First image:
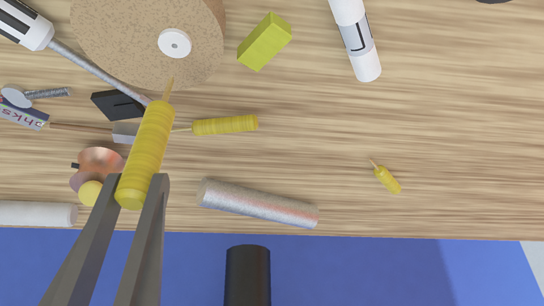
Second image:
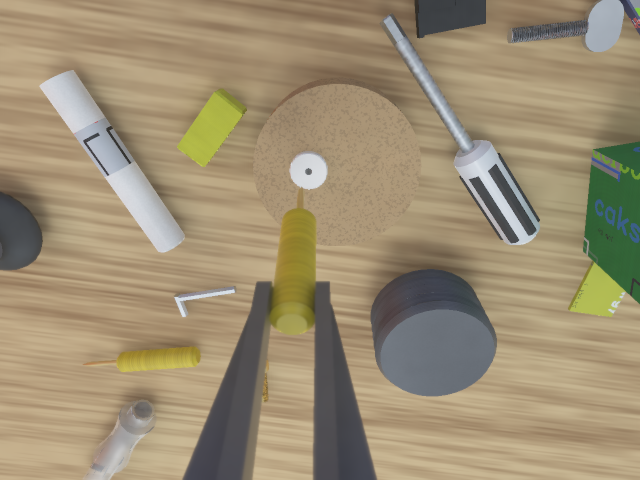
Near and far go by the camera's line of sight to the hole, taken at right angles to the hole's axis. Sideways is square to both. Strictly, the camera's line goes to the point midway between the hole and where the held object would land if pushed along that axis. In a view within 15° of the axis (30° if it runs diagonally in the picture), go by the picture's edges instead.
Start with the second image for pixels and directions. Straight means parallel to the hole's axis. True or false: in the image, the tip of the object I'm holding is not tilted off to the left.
False

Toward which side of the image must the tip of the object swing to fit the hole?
Right

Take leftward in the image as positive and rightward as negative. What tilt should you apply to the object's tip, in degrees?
-3°

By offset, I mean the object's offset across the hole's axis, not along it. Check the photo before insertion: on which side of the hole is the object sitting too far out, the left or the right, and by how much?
The left, 1.7 mm

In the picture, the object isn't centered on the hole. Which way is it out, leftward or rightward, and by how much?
Leftward, 1.7 mm

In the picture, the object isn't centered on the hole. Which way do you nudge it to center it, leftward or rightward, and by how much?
Rightward, 1.7 mm

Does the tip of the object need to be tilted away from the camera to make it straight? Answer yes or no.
yes

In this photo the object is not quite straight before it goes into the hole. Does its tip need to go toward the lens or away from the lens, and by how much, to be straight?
Away from the lens, 8°

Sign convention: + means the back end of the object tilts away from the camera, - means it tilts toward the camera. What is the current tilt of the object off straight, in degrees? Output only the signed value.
+8
